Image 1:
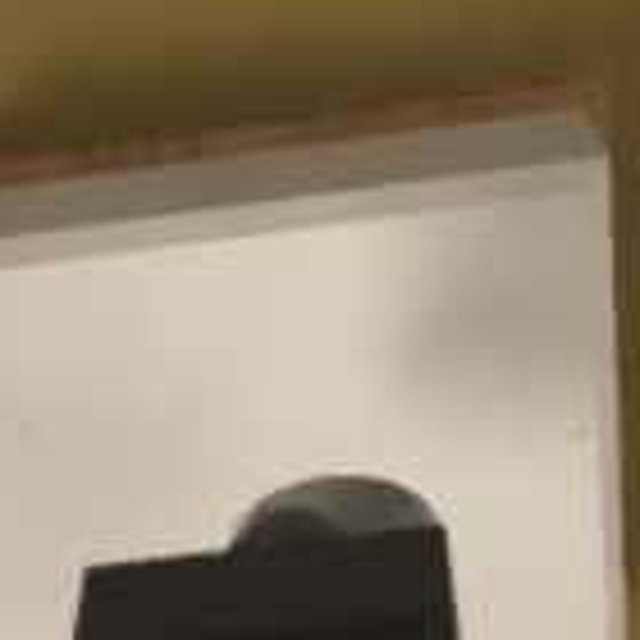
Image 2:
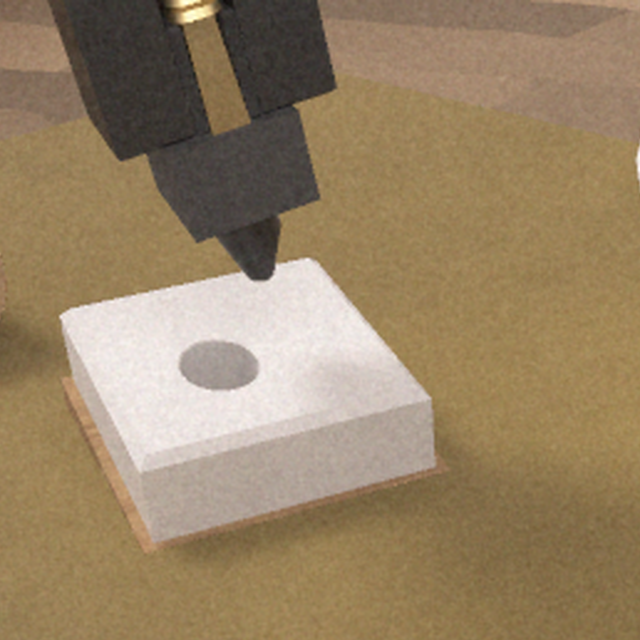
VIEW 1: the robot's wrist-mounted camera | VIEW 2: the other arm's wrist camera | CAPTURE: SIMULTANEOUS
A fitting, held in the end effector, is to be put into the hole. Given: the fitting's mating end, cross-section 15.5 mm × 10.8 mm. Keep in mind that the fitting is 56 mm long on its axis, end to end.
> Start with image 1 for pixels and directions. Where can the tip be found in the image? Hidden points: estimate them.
[290, 532]

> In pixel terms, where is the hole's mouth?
[337, 546]

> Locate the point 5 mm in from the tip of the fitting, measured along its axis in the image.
[290, 576]

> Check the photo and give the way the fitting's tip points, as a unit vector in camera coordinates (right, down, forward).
[0.00, -0.64, 0.77]

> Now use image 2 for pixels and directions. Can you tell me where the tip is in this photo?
[260, 272]

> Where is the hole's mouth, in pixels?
[219, 364]

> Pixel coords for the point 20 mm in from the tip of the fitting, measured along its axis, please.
[228, 161]

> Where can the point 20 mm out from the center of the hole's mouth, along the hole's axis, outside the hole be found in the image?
[202, 254]

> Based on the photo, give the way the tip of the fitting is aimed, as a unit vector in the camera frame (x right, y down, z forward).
[0.13, 0.72, 0.68]

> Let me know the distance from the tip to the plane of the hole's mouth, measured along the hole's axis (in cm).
1.4 cm

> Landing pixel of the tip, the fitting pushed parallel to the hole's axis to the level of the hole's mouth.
[269, 345]

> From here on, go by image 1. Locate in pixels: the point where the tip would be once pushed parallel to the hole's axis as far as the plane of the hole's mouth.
[294, 446]

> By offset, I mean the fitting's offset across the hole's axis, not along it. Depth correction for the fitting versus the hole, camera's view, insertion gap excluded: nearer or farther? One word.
farther

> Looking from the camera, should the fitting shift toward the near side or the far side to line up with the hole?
Far side

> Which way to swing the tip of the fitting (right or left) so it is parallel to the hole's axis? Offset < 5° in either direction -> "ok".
ok

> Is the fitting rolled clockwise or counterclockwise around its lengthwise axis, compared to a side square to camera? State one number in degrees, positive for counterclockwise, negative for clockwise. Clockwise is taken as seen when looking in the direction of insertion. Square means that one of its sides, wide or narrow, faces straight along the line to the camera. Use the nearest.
9

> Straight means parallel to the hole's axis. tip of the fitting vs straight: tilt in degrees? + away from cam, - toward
-8°

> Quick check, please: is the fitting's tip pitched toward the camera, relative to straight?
Yes
